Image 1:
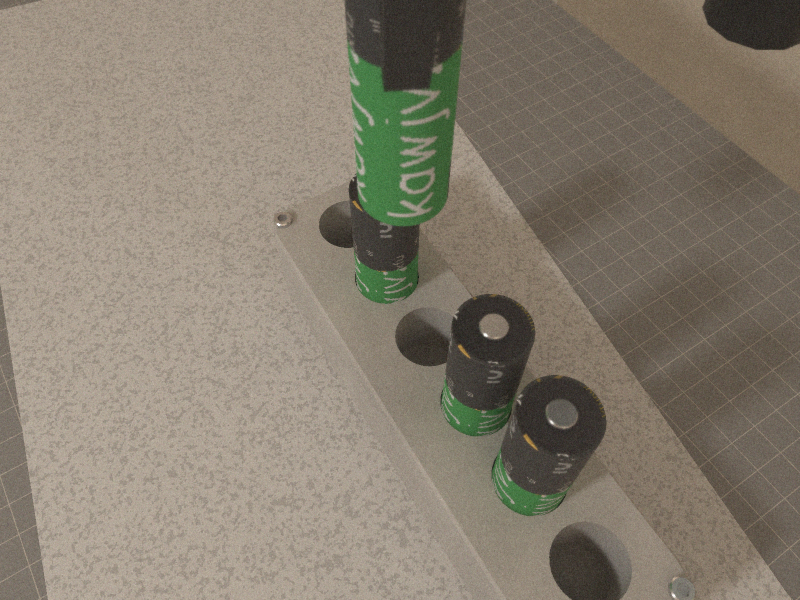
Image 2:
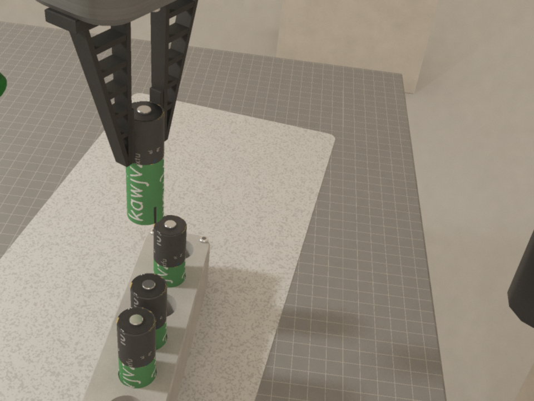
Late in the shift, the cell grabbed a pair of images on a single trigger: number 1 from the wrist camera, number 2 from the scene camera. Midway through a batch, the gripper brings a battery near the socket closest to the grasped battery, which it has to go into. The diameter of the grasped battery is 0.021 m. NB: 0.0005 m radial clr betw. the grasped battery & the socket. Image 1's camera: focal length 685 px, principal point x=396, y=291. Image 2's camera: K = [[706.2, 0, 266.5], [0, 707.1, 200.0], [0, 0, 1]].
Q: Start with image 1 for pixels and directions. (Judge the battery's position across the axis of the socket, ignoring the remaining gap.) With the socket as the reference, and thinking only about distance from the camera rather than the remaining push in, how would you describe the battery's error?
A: Closer to the camera than the target
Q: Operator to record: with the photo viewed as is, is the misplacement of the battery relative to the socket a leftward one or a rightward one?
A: Leftward
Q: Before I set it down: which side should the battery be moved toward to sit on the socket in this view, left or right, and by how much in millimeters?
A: Right, 8.8 millimeters
